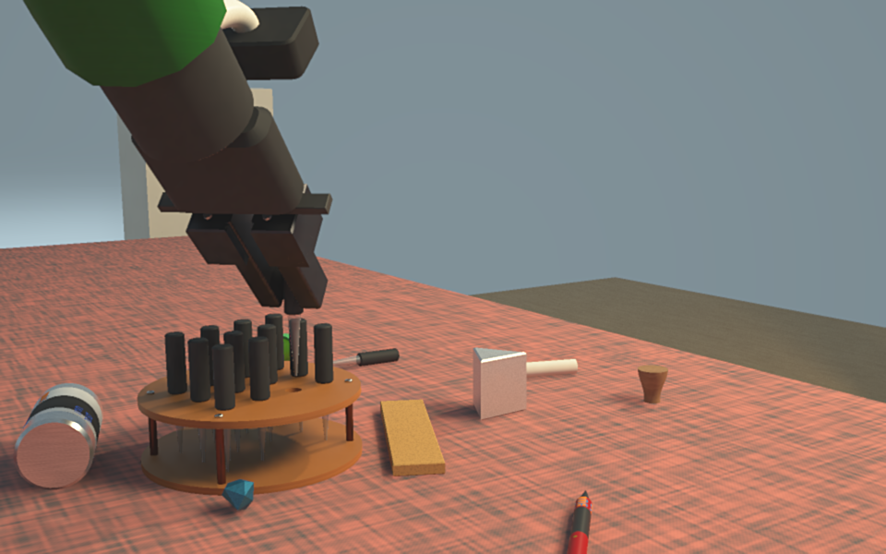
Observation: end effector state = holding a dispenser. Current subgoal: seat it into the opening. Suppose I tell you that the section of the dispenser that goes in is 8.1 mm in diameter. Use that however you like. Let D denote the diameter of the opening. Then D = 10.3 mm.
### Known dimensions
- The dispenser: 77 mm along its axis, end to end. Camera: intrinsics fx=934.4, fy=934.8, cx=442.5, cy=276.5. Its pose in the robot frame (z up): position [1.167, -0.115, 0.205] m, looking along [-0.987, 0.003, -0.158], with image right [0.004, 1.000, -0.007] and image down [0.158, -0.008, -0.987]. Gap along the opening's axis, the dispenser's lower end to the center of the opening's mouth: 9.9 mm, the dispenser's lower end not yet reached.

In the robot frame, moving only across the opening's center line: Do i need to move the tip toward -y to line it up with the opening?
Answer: yes

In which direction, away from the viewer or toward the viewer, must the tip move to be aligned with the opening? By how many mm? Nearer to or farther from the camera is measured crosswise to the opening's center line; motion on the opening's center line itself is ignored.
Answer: Unclear from this view: probably between 6.0 mm toward and 4.0 mm away. A closer look or another angle would help.

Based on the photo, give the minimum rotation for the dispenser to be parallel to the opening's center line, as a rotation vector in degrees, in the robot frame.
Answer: [0, 0, 0]

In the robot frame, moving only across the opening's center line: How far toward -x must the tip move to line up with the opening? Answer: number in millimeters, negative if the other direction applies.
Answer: 2.3

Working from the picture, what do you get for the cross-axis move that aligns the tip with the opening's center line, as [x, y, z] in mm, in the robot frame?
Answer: [-2.3, -2.2, 0.0]

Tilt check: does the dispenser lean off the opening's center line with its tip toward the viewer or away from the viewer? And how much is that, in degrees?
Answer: 0°
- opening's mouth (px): [293, 390]
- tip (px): [295, 375]
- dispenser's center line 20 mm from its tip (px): [294, 344]
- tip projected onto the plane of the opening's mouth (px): [296, 391]
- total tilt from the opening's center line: 0°
